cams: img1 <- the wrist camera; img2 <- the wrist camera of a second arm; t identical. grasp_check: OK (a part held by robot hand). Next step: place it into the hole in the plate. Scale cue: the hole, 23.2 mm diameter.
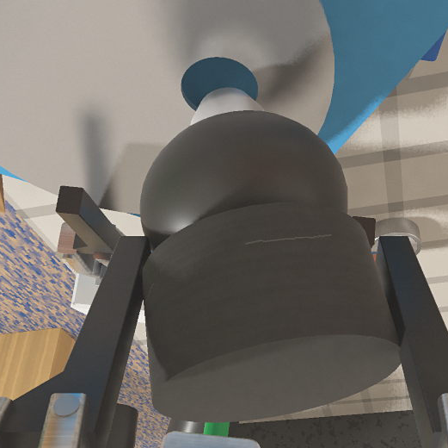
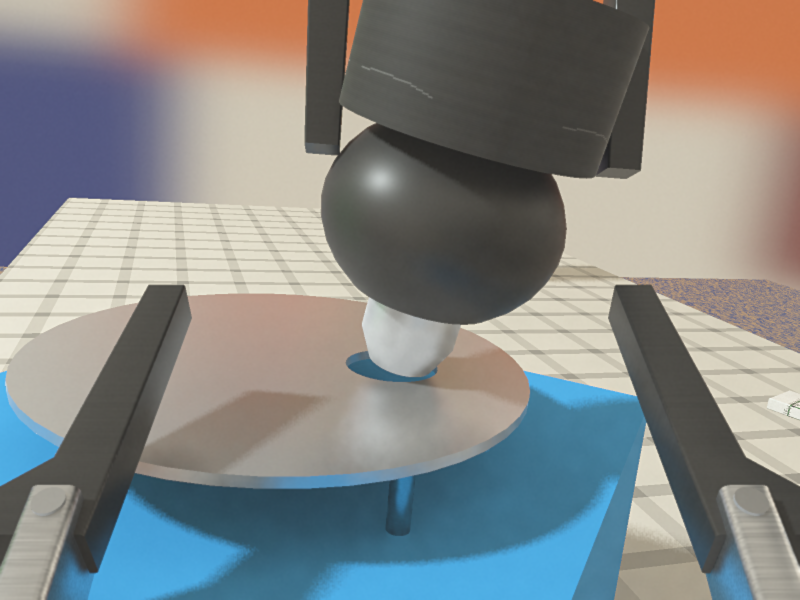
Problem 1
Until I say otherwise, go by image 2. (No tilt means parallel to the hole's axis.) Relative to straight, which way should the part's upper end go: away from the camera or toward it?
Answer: Its upper end should go away from the camera.
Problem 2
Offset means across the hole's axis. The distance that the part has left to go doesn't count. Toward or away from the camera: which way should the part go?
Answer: Away from the camera
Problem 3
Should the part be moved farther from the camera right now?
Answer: Yes
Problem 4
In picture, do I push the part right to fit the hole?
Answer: No
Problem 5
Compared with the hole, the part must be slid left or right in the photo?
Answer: Left
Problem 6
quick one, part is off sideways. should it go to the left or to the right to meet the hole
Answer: to the left
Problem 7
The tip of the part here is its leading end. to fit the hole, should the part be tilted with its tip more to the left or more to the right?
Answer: right
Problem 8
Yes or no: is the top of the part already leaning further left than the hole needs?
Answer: no
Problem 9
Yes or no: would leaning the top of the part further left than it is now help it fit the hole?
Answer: yes
